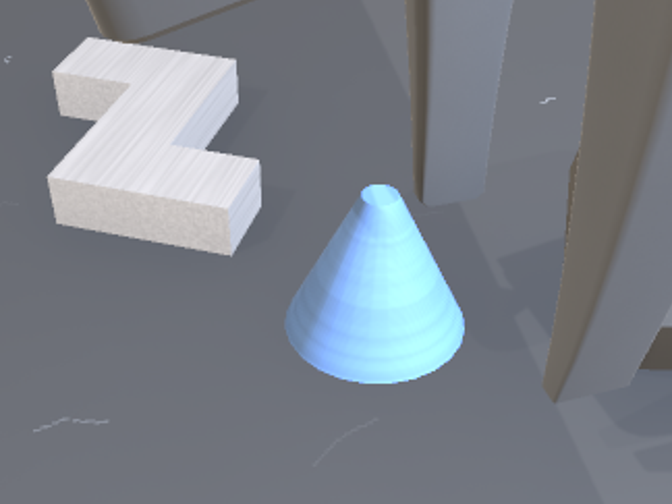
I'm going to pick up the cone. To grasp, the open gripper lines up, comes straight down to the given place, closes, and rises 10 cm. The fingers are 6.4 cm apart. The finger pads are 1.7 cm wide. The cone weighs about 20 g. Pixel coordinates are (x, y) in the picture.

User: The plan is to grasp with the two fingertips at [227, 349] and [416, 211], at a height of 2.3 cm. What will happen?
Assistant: It's held firmly, and lifts cleanly.
